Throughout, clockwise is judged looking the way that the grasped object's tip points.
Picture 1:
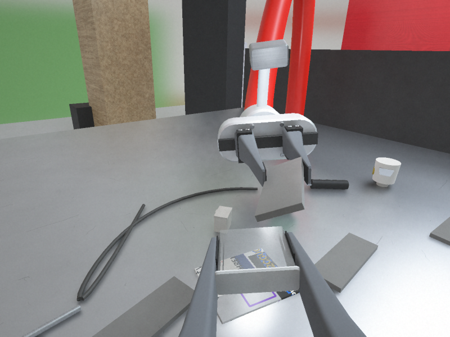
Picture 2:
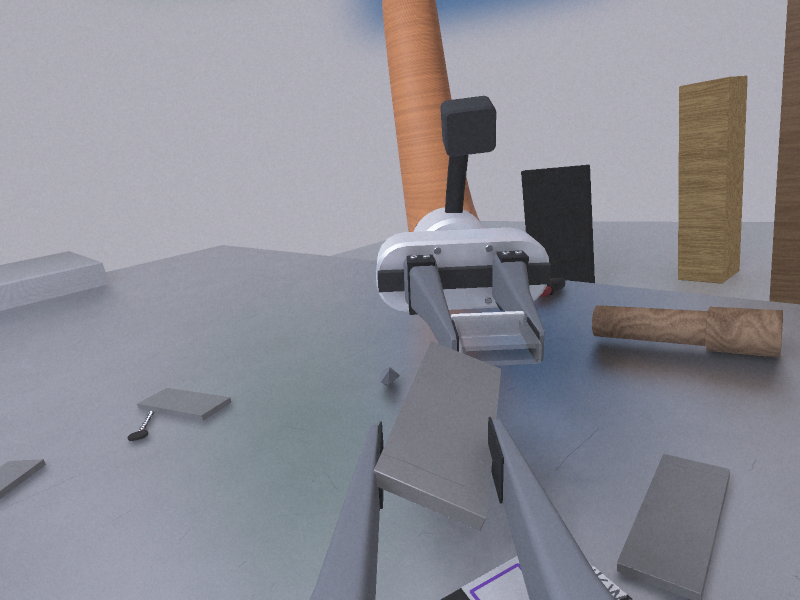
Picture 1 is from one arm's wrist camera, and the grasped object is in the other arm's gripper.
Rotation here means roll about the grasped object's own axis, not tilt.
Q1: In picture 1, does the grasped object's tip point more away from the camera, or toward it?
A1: toward

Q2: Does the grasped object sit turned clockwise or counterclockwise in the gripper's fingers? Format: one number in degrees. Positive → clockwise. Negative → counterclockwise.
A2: 21
